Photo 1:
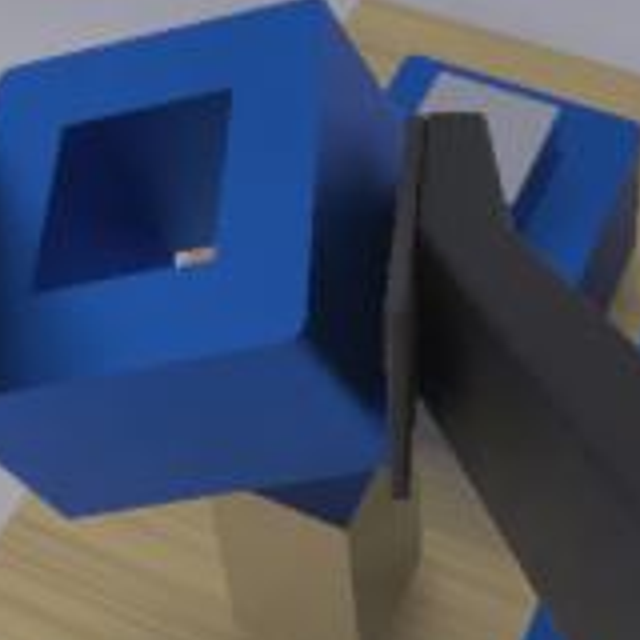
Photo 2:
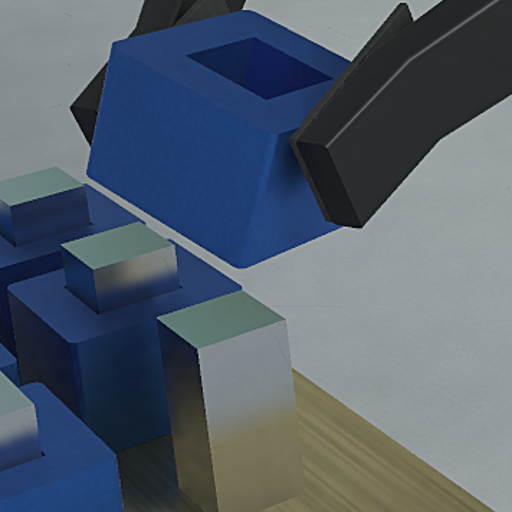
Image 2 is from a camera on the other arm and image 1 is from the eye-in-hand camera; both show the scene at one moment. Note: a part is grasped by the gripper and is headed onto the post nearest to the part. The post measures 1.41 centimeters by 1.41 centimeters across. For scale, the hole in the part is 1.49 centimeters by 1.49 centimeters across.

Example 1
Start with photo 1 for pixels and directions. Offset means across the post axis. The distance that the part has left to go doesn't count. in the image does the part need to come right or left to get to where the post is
right

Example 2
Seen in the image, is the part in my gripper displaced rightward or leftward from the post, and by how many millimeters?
Leftward, 4.0 mm

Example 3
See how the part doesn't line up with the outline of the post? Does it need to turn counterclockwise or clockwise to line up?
clockwise

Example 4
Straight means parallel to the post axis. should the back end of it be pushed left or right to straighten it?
right

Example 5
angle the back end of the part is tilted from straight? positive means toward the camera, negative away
+2°

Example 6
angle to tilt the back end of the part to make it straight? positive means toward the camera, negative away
-2°
